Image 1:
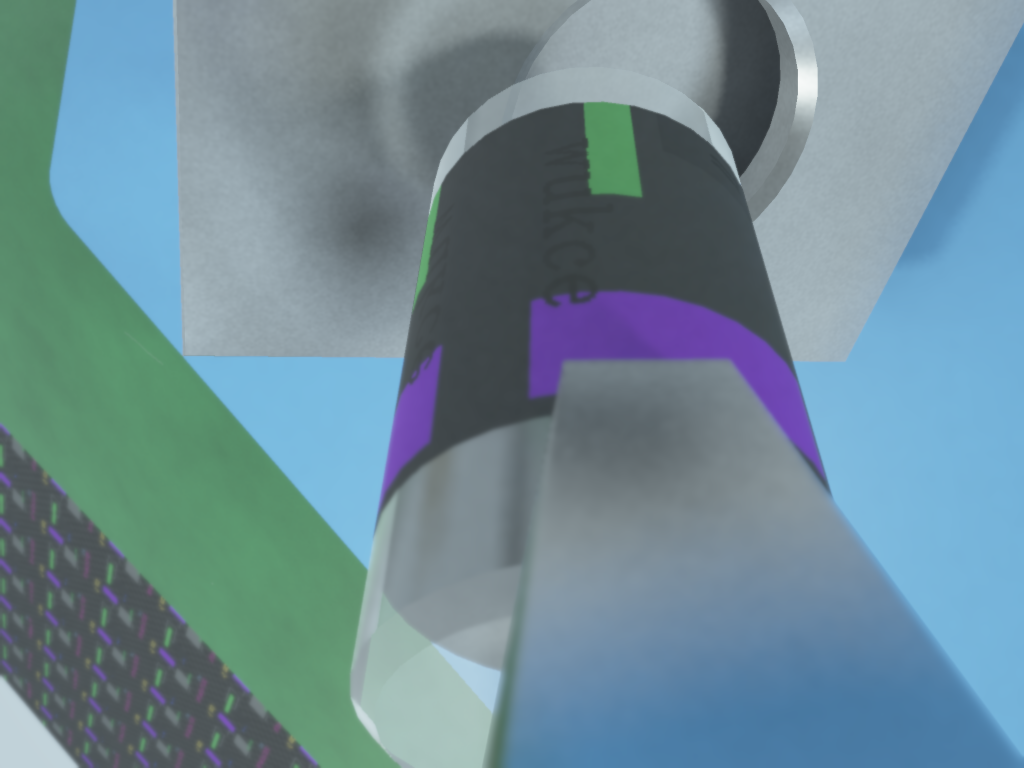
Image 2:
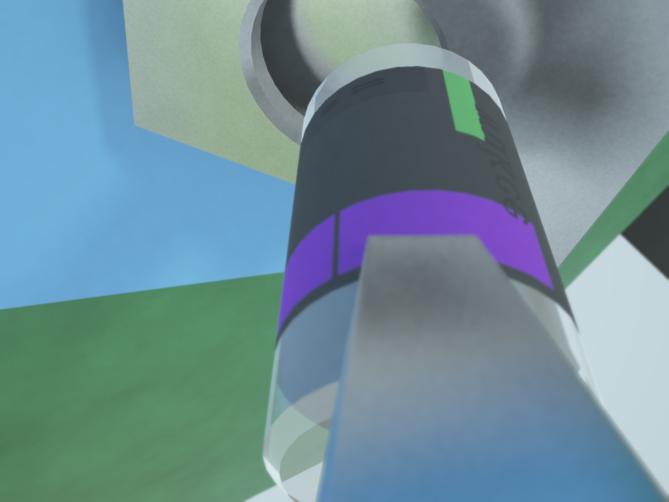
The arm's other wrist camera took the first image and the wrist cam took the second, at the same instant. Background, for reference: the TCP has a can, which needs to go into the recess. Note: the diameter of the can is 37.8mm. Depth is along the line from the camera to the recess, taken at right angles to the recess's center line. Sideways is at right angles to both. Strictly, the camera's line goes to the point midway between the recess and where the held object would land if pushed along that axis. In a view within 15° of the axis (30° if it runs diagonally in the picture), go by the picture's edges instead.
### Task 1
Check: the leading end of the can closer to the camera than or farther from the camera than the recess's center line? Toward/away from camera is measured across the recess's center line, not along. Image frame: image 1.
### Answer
closer

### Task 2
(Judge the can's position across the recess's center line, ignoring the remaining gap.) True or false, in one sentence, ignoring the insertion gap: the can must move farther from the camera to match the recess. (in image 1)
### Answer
True, it must move farther from the camera.

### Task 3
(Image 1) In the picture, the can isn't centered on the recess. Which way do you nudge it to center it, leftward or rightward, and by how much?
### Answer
Rightward, 14 mm

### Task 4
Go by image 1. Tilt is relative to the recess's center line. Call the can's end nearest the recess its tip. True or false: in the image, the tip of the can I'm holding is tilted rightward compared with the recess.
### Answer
True

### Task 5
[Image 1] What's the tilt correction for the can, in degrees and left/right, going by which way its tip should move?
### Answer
15° left
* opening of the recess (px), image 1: [661, 135]
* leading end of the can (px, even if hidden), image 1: [583, 204]
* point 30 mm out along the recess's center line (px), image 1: [754, 242]
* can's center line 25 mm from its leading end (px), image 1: [590, 334]
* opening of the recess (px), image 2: [341, 74]
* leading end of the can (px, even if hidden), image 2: [401, 133]
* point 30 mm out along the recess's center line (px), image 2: [294, 157]
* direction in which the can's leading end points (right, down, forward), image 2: [0.03, -0.69, 0.72]
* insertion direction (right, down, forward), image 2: [0.30, -0.70, 0.64]
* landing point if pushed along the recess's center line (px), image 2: [418, 87]
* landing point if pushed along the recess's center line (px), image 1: [547, 147]
